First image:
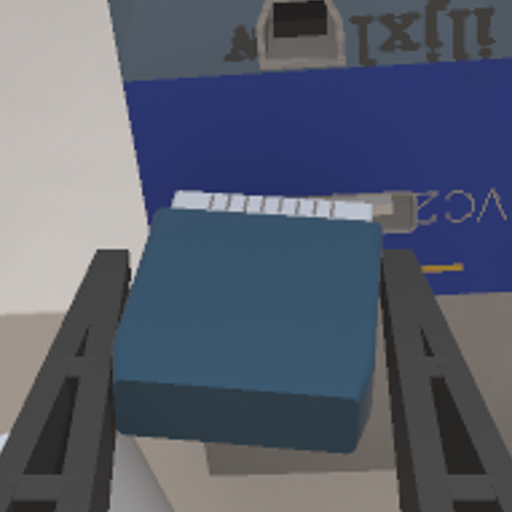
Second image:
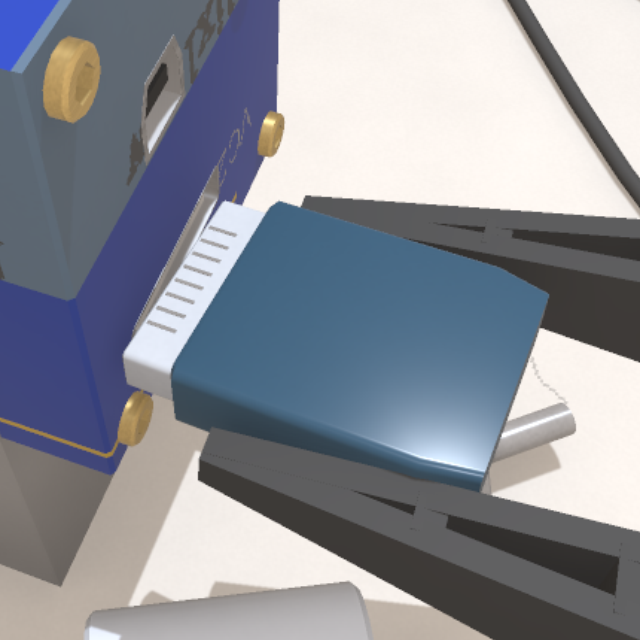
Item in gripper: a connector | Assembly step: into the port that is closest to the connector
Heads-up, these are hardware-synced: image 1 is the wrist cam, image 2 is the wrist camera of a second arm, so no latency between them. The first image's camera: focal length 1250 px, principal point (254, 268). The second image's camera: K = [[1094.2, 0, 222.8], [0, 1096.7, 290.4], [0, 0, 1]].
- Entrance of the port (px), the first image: (314, 216)
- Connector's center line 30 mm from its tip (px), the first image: (245, 361)
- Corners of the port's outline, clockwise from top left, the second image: (217, 165), (218, 196), (137, 361), (132, 333)
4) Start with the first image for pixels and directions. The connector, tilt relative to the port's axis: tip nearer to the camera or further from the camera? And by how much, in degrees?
Further, 3 degrees
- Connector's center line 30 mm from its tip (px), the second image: (427, 372)
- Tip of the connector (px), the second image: (177, 287)
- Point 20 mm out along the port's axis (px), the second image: (338, 307)
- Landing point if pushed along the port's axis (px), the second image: (160, 282)
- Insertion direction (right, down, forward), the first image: [0.04, -0.62, 0.78]
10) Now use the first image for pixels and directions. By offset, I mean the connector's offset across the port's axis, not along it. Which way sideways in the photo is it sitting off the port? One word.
left
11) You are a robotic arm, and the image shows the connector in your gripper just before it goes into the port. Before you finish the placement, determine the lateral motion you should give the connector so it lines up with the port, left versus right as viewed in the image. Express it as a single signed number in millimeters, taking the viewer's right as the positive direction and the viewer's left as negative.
+5.4 mm
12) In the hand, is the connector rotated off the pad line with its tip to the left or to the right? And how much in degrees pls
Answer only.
Right, 7 degrees
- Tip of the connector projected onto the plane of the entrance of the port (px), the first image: (273, 204)
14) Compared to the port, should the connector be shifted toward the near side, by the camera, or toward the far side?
Toward the far side, 1.8 mm.
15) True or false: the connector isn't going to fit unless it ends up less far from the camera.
False
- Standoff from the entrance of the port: 2.1 mm
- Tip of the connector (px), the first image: (273, 214)
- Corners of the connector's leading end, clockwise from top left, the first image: (174, 189), (373, 202), (371, 238), (176, 225)
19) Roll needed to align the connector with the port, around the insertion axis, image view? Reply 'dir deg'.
ccw 5
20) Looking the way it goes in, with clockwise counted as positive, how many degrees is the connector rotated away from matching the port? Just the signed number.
+5
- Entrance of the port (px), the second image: (178, 260)
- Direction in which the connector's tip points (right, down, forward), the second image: [-0.90, -0.30, 0.30]
